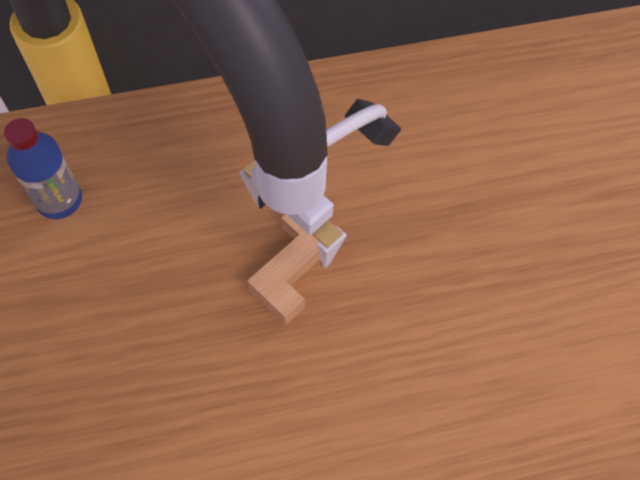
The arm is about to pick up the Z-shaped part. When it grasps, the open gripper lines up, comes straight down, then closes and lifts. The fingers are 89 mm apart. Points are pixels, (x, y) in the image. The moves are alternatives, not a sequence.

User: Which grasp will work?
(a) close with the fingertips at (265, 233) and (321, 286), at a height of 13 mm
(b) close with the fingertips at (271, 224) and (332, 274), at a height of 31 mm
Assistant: (a)

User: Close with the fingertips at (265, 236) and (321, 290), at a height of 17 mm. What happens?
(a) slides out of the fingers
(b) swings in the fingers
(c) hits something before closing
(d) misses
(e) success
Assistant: e

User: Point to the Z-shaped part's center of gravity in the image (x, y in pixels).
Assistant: (292, 262)

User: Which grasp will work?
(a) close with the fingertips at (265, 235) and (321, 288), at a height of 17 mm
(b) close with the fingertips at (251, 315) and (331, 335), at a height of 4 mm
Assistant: (a)

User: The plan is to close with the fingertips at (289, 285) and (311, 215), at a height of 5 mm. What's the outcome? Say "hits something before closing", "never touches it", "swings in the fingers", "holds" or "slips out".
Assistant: hits something before closing

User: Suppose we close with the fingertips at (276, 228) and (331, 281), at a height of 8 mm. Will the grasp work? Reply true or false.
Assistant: true

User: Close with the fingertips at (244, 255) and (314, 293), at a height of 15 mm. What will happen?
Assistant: It's held firmly, and lifts cleanly.

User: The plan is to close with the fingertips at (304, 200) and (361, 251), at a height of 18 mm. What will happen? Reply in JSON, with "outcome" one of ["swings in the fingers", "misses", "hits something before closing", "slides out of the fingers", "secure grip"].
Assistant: {"outcome": "misses"}

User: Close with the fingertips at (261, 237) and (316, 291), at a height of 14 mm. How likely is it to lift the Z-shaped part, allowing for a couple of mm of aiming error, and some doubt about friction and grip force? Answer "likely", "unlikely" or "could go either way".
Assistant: likely
